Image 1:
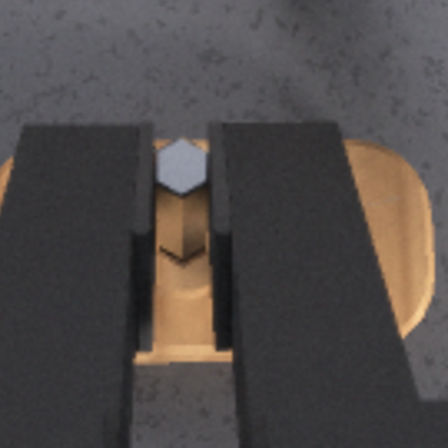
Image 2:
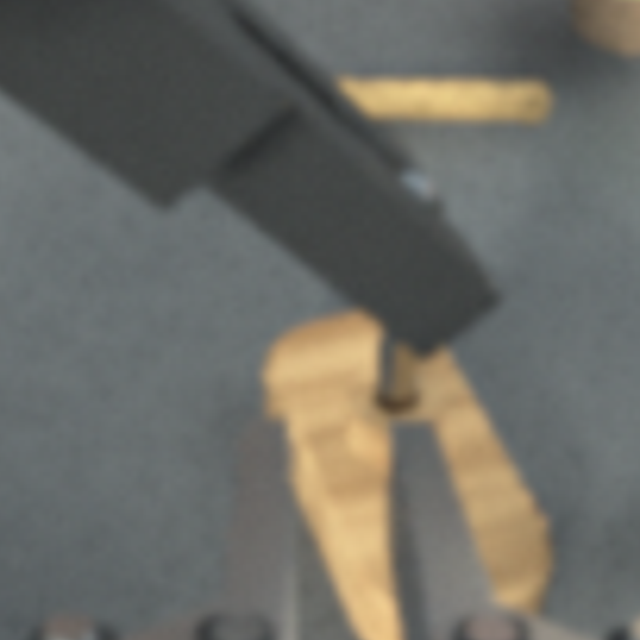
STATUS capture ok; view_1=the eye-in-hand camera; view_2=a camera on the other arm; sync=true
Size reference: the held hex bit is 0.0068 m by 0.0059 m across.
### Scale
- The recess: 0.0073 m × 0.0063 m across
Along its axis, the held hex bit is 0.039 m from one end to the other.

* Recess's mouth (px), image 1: [182, 235]
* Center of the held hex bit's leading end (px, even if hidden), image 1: [182, 233]
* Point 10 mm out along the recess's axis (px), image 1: [182, 221]
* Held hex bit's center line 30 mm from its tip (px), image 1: [181, 184]
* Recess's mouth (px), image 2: [395, 396]
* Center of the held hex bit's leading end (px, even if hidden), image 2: [396, 387]
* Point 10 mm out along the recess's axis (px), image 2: [399, 349]
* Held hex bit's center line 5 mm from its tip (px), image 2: [397, 364]
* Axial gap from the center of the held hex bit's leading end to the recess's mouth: 2.0 mm
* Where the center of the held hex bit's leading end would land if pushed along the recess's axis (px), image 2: [395, 396]
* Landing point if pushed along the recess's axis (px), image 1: [182, 236]
